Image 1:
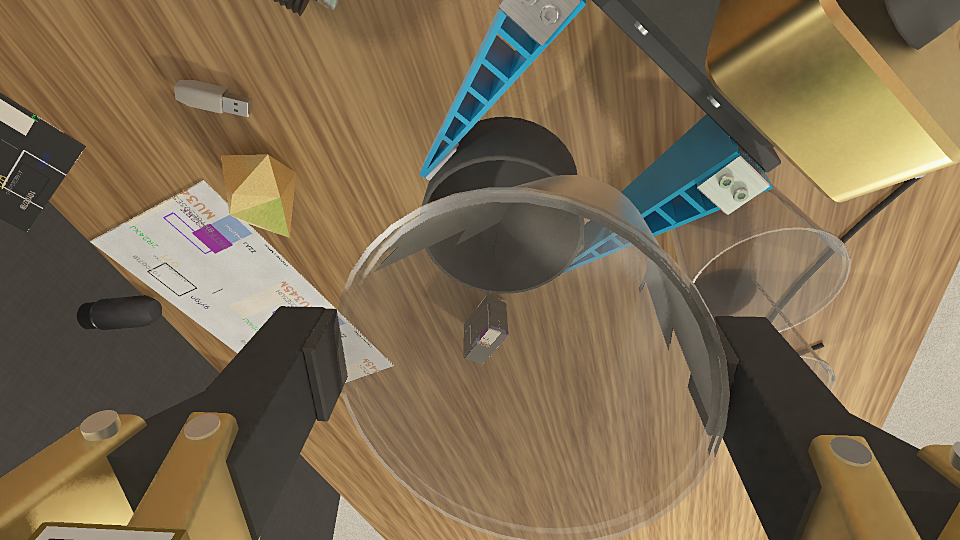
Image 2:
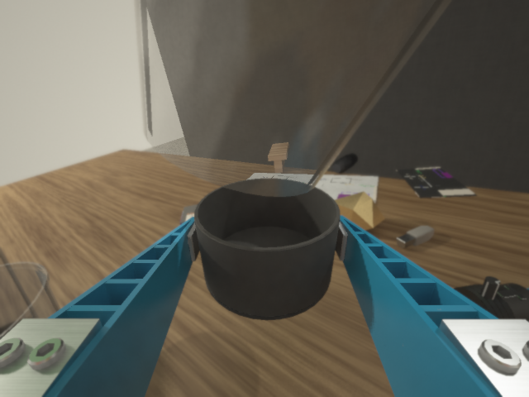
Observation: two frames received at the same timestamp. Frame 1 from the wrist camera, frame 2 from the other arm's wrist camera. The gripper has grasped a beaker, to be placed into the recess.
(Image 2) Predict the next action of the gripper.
Tilt the beaker's back end 20 degrees left and 7 degrees away from the camera, pivoting on its leading end. Shift the beaker 9.2 mm right and 26.9 mm away from the camera. Then guide it straight in.

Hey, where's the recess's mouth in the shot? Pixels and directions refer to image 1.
(500, 231)

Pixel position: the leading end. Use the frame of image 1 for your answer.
(568, 253)

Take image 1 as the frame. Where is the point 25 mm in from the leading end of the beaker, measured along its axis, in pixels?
(557, 280)

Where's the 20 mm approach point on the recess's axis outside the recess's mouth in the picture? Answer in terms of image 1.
(498, 262)

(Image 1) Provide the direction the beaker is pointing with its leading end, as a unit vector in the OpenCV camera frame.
[0.28, -0.33, 0.90]

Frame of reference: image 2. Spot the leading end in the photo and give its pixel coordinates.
(238, 144)

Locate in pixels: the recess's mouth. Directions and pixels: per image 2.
(266, 204)

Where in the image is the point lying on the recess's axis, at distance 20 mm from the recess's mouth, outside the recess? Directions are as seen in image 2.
(266, 163)

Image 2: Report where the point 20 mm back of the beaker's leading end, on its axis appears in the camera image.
(261, 71)

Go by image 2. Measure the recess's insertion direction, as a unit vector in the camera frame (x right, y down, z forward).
[0.02, 0.89, 0.46]

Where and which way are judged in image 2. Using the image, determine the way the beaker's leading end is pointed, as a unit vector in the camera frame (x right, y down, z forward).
[-0.33, 0.79, 0.53]

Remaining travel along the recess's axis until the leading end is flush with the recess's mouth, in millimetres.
35.2 mm

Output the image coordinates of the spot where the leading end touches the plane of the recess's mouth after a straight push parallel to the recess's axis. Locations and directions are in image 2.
(245, 241)

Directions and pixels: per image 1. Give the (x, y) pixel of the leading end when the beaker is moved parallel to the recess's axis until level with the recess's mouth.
(563, 197)

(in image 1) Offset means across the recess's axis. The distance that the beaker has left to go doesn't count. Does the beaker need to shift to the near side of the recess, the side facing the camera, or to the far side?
far

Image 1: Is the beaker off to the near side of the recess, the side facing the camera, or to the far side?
near
